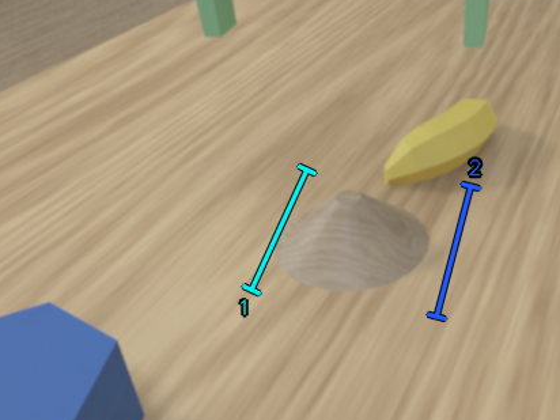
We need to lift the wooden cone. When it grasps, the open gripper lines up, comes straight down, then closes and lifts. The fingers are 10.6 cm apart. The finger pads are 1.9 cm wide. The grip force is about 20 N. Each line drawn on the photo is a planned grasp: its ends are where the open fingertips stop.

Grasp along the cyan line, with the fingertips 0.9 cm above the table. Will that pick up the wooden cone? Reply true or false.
false
